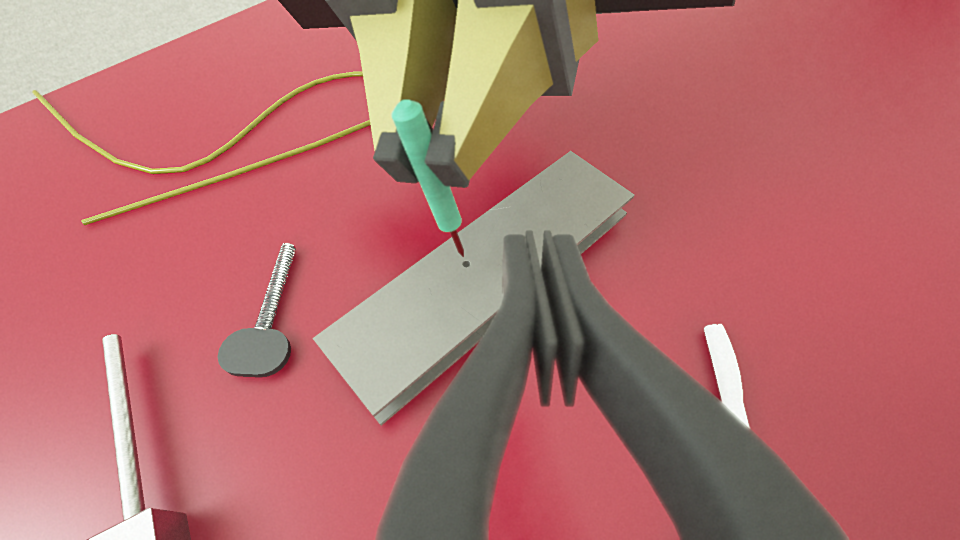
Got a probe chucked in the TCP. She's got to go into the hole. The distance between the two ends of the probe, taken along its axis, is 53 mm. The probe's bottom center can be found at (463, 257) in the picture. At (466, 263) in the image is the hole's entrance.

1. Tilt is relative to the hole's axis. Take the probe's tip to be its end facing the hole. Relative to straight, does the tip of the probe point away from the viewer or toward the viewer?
toward
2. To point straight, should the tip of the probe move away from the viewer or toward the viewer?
away
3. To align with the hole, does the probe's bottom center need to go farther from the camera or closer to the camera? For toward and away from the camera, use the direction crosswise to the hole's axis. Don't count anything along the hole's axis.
farther
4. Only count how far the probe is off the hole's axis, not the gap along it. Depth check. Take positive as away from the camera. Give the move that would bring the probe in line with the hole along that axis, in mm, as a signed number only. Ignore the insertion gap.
+2.1
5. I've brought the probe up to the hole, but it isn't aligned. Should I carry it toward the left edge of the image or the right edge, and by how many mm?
The right edge, 0.8 mm
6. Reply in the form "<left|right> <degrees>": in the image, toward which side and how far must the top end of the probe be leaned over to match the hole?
right 12
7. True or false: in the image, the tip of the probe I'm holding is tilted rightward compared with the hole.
True
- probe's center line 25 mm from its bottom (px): (440, 198)
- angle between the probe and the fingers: 70°
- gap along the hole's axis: 7.1 mm
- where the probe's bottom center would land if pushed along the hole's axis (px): (464, 269)
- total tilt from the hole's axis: 13°
